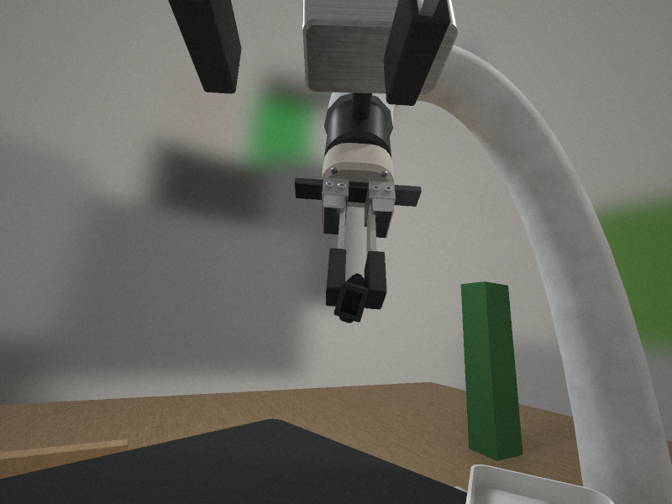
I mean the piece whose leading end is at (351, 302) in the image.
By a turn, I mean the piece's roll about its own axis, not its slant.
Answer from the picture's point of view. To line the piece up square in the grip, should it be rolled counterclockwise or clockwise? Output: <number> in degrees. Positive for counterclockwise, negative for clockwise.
12
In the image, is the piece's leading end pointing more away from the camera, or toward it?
Toward
